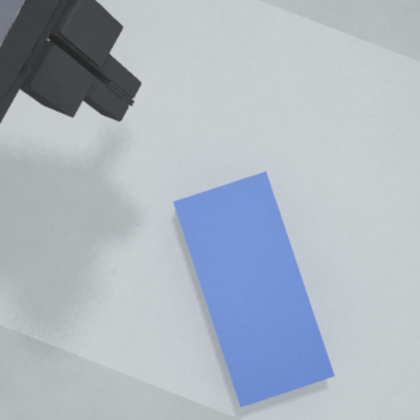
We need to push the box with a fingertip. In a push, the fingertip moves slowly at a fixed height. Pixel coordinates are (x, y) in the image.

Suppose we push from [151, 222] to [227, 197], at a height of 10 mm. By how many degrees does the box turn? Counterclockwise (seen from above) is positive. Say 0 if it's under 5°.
-25
